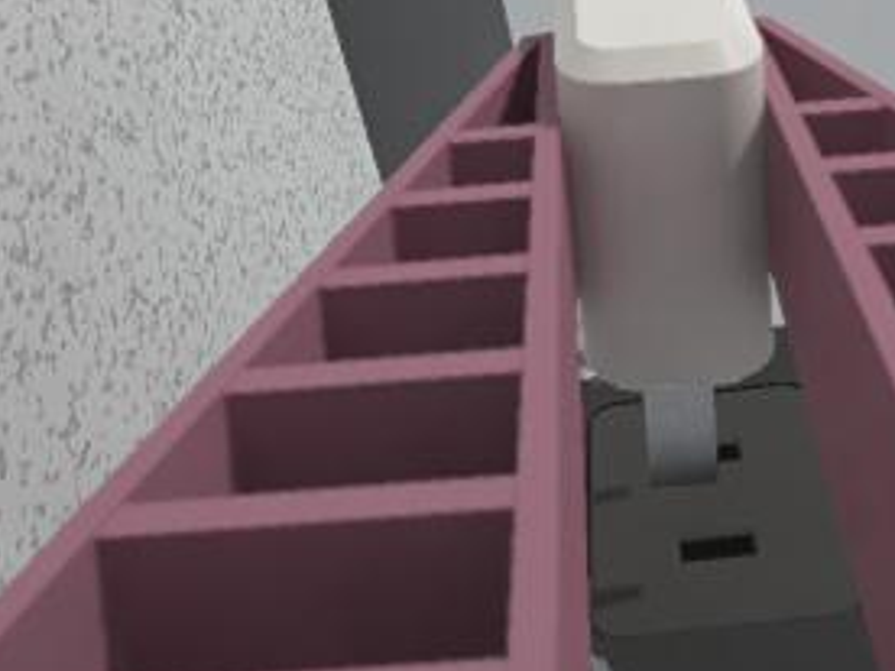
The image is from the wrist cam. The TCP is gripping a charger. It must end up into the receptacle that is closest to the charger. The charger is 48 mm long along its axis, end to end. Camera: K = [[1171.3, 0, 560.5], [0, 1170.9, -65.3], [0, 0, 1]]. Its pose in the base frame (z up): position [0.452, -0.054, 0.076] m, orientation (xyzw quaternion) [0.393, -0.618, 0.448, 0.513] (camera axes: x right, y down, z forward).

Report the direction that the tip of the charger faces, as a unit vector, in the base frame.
[-1.00, -0.03, -0.08]
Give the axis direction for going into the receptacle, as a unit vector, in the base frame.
[-1.00, -0.01, 0.00]
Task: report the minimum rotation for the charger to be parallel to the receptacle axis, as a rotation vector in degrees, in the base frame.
[0, 5, -1]
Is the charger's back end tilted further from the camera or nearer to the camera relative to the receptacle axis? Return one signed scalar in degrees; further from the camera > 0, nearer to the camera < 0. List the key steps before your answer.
If it were straight, the charger would be seen about 49° from end-on
It's seen about 48° from end-on
Its back end leans 49 - 48 = 1° nearer to the camera, so its tip points further from the camera
Answer: -1
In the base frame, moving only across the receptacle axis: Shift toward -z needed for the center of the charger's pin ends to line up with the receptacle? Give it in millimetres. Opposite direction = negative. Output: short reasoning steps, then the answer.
Move to the right ≈ 2.2 mm, along [0.00, -0.03, 1.00]
Move further from the camera ≈ 3.0 mm, along [0.01, -1.00, -0.03]
z: 2.2 × 1.0 + 3.0 × -0.03 = 2.1 mm
Answer: -2.1
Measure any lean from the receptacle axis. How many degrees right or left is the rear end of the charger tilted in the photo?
4° right.
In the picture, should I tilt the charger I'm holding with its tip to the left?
No
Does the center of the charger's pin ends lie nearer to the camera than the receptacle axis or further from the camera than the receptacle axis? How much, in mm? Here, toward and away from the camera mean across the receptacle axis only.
nearer, 3.0 mm
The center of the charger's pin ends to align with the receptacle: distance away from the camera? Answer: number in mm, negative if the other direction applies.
3.0
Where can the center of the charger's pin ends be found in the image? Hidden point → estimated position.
[677, 433]
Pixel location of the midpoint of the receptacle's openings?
[709, 496]
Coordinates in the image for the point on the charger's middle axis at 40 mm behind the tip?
[652, 68]
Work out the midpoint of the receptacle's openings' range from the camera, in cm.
13.7 cm
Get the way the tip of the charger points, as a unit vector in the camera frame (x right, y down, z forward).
[0.09, 0.94, 0.32]
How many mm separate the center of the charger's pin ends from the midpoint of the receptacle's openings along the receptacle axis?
11.0 mm
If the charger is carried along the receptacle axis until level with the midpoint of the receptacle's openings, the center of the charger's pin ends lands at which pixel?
[691, 522]
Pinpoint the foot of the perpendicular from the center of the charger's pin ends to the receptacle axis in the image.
[695, 409]
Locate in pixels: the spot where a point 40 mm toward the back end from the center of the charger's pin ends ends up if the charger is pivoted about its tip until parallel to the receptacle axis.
[616, 68]
